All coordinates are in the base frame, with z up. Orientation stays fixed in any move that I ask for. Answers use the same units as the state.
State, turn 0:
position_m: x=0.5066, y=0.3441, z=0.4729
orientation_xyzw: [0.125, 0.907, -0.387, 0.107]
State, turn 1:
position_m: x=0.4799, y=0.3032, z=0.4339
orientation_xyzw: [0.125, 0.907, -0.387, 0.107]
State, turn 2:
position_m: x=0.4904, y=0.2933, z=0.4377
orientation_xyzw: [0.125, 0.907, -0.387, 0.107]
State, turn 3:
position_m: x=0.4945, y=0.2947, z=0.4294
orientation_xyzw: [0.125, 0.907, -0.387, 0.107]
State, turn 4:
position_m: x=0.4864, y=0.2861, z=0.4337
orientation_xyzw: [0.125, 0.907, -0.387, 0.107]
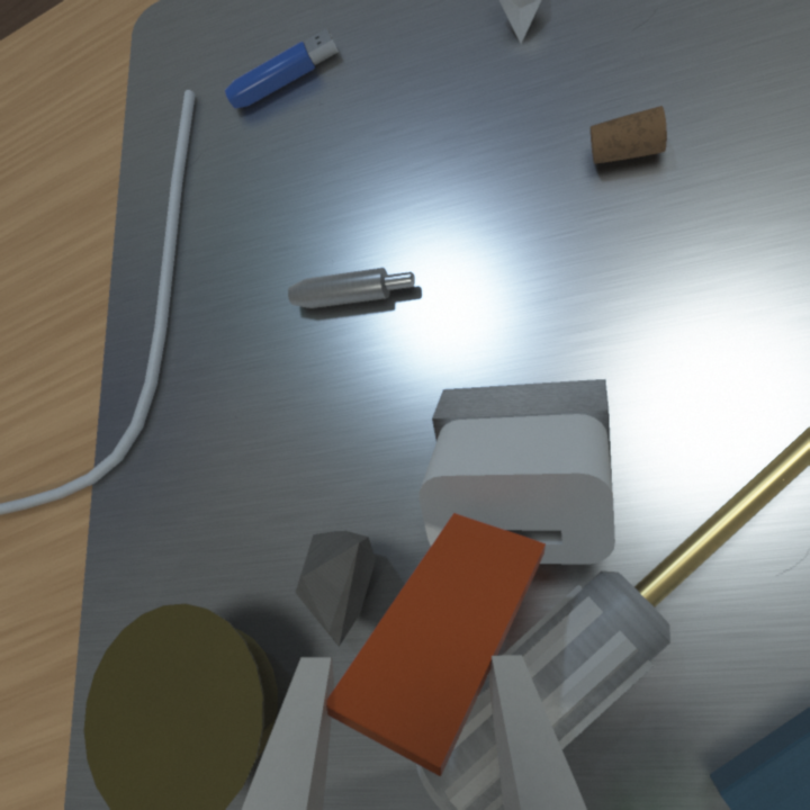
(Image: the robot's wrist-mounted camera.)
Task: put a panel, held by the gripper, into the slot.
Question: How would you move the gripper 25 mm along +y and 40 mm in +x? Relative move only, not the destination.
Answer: x=0.0400, y=0.0250, z=0.0000
